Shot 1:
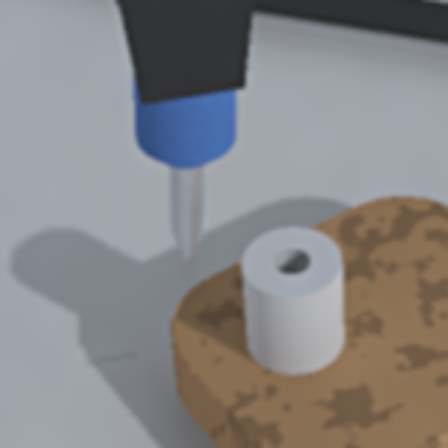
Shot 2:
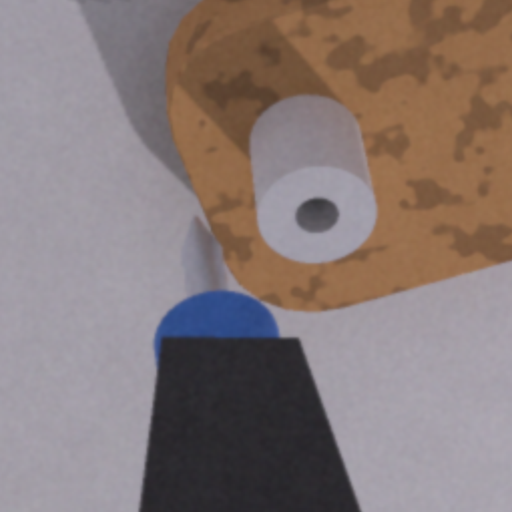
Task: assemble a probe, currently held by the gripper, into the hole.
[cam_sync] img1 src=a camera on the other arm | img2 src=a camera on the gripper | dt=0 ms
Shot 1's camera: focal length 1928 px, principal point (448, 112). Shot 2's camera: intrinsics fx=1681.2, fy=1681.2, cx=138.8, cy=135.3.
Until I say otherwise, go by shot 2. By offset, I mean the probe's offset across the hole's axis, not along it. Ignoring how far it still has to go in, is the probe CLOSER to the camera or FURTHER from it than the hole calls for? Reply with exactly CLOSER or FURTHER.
CLOSER
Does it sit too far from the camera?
No.
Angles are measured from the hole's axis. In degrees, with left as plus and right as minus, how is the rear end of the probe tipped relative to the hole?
-3.7°
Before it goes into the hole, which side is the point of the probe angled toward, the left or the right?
It's angled toward the left.
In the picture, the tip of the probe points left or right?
left
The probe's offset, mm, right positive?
-10.6 mm
